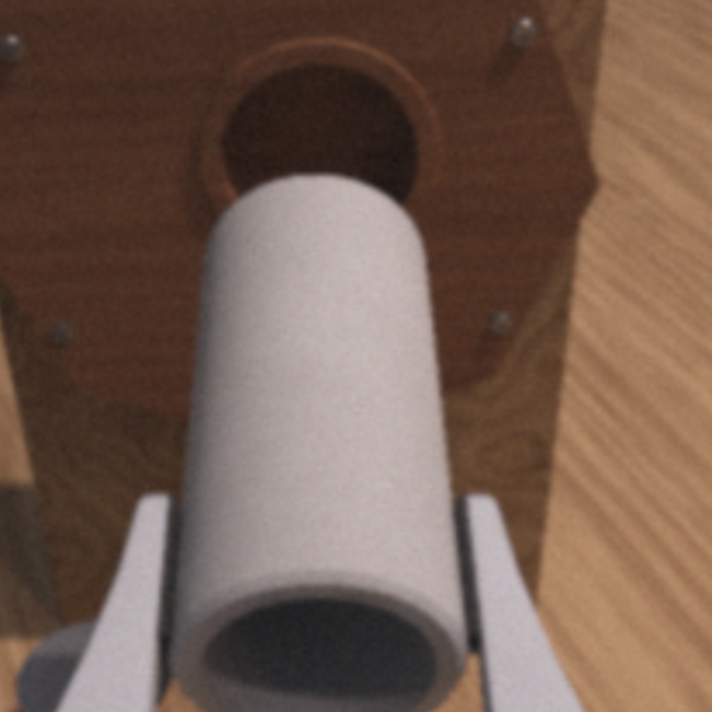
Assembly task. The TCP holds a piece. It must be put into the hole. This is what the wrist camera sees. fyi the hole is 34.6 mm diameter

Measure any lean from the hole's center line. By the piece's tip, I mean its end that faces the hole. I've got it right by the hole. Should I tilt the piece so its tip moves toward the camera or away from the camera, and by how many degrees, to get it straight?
Tip away from the camera, 7.4°
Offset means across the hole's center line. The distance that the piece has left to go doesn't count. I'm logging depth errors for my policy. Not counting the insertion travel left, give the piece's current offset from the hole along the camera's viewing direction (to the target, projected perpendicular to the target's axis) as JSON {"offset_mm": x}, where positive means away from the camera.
{"offset_mm": 2.1}
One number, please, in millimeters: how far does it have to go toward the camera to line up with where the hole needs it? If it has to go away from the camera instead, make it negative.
+2.1 mm
